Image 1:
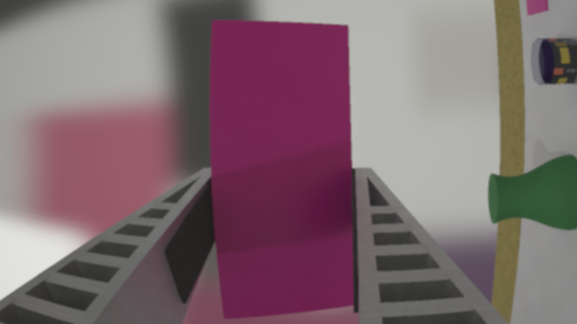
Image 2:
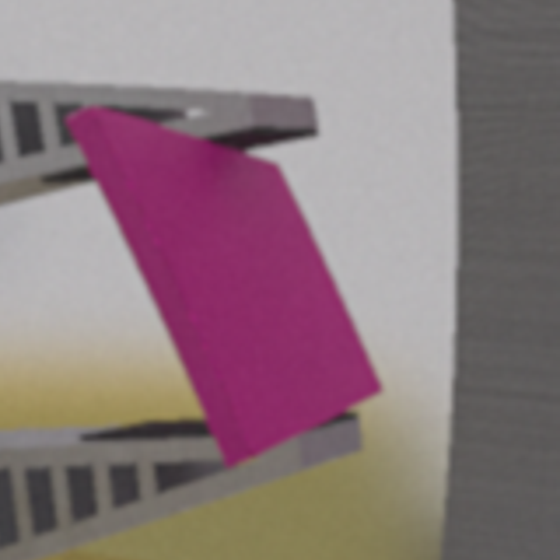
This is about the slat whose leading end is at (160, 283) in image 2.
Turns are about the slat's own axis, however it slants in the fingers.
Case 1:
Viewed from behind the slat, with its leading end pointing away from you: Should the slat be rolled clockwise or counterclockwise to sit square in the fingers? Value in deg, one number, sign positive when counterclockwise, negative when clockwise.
+18
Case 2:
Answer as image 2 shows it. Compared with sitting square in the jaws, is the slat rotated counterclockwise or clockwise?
Counterclockwise
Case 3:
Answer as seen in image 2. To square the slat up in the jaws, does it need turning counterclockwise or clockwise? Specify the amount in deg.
Clockwise, 18°
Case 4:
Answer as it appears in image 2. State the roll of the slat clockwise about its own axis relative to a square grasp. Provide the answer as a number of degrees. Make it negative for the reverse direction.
-18
